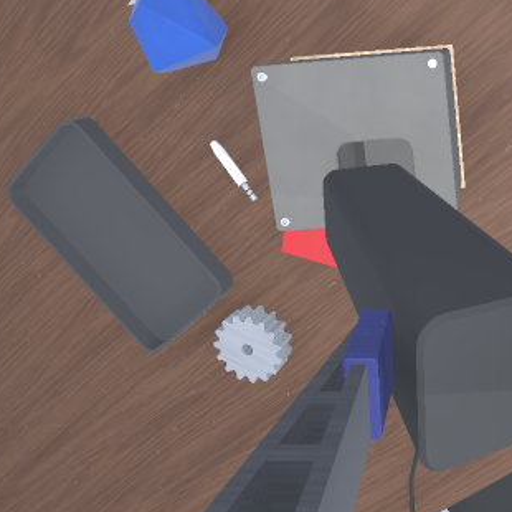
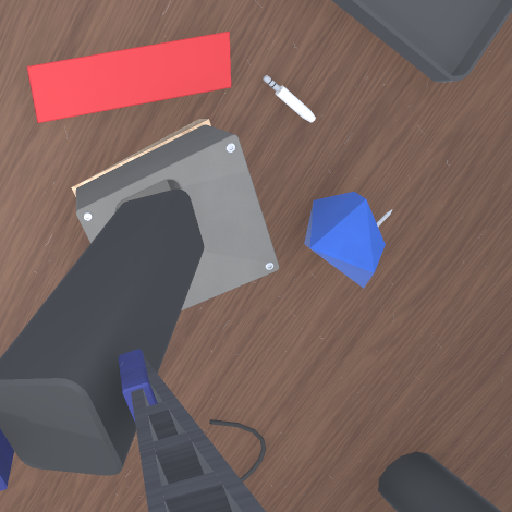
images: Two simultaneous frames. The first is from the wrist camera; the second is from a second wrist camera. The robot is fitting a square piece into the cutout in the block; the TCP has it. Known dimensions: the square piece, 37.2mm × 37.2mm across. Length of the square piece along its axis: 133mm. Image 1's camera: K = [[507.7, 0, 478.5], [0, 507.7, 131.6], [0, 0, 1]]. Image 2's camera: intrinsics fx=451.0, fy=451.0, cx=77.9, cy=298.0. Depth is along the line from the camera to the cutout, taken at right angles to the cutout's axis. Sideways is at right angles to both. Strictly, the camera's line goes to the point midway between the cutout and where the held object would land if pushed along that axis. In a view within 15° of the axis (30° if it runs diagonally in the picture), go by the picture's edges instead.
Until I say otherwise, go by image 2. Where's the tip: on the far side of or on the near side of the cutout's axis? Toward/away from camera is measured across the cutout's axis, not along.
Near side

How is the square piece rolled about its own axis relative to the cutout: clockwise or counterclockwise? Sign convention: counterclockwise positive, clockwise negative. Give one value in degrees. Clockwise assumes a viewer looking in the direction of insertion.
-5

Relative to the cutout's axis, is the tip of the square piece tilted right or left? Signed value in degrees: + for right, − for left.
+25

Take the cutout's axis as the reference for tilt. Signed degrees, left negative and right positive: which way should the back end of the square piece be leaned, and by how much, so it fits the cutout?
+25°
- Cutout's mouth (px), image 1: (376, 177)
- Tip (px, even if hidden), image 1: (366, 205)
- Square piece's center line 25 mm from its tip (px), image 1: (379, 223)
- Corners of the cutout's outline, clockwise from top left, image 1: (335, 143), (409, 138), (417, 209), (344, 215)
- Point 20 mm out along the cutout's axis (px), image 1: (368, 189)
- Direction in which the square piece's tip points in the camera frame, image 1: [-0.42, -0.16, 0.89]
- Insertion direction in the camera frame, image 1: [0.00, -0.19, 0.98]
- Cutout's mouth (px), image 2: (156, 220)
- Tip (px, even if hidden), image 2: (161, 228)
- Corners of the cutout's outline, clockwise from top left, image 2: (112, 205), (176, 175), (199, 235), (138, 262)
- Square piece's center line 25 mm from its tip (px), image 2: (148, 251)
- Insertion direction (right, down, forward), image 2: [-0.01, -0.44, 0.90]
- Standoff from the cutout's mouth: 28.7 mm
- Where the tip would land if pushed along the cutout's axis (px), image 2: (152, 213)
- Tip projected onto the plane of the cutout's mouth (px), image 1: (378, 186)

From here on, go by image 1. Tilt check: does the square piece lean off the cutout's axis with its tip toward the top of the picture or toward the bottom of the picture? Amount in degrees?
Down, 1 degree

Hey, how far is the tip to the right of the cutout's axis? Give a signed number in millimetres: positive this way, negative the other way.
+0.8

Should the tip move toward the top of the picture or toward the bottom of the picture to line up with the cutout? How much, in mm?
Up, 5.0 mm

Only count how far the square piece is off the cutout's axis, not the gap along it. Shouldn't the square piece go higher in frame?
Yes

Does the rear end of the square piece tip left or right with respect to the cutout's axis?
Right
